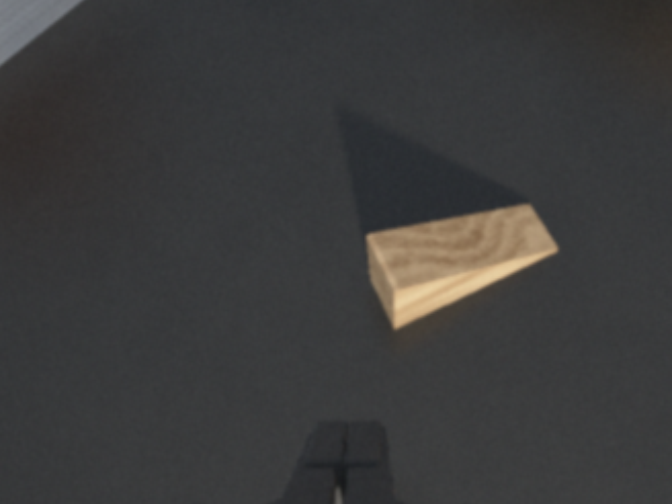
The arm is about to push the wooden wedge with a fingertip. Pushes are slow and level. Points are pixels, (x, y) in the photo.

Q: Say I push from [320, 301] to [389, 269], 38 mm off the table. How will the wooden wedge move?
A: It slides along with almost no turn.
